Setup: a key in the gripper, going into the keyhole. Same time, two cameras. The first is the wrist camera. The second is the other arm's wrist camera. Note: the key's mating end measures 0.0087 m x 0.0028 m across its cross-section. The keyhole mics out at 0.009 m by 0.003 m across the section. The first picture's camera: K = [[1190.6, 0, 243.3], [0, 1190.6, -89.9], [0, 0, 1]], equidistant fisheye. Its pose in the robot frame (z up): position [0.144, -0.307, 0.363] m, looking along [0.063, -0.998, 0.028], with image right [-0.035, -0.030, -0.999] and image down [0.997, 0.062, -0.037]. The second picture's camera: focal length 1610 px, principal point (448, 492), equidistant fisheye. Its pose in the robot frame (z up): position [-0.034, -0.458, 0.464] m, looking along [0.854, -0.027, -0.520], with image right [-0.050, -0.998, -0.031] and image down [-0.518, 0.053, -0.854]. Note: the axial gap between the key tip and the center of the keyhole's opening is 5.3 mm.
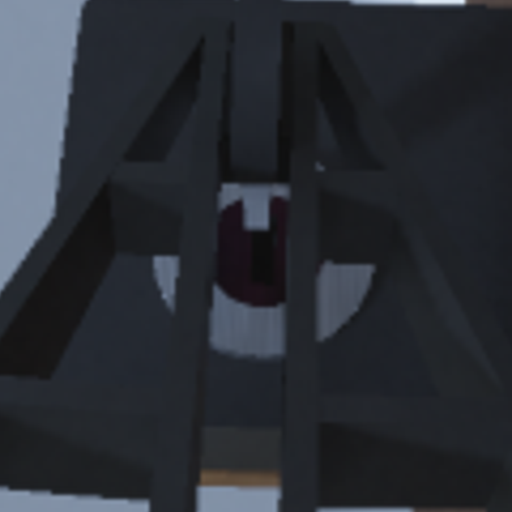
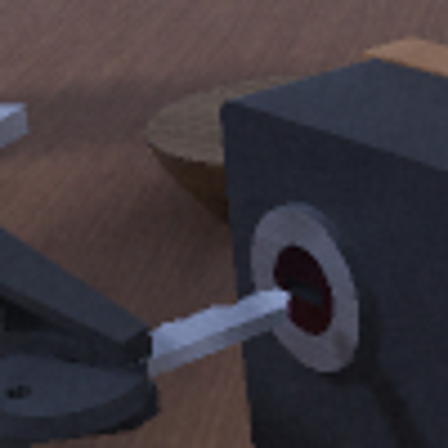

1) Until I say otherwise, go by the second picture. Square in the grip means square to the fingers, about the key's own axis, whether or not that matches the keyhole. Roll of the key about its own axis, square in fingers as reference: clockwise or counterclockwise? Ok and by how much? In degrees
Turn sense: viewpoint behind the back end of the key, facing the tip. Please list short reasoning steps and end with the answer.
Across its tip, its midline runs from (284, 291) to (285, 308)
Square in the fingers, that would run from (284, 291) to (285, 308)
So it's rolled about 0°
Final answer: 0°
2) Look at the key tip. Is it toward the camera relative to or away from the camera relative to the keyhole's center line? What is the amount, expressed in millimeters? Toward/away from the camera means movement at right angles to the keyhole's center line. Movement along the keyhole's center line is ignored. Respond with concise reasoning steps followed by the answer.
The second picture: tip at (284, 299), keyhole at (303, 290)
The first picture: tip at (257, 215), keyhole at (263, 250)
Let g be the gap along the axis, d the offset away from the second picture's camera, and s the offset downward in the second picture
s ≈ 0.3 mm
In the second picture it looks 3.1 mm out along the axis: 0.84 g + 0.55 d = 3.1
In the first picture it looks 4.0 mm out along the axis: 0.35 g - 0.82 d + 0.45 s = 4.0
Solving: g = 5.3 mm, d = -2.5 mm
Final answer: toward, 2.5 mm
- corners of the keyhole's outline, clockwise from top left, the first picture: (253, 215), (277, 216), (274, 285), (249, 284)
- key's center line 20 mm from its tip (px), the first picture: (258, 143)
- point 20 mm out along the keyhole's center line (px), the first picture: (266, 184)
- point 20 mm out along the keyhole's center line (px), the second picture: (197, 332)
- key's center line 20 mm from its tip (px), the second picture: (176, 342)
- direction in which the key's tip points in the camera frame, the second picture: [0.73, -0.37, 0.57]
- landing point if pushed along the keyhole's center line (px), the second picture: (312, 289)
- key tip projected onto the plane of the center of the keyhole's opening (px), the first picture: (257, 232)
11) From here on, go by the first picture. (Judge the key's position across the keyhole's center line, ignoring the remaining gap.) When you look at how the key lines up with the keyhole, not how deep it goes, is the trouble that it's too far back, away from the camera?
Yes
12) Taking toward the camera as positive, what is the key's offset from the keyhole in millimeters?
-2.3 mm
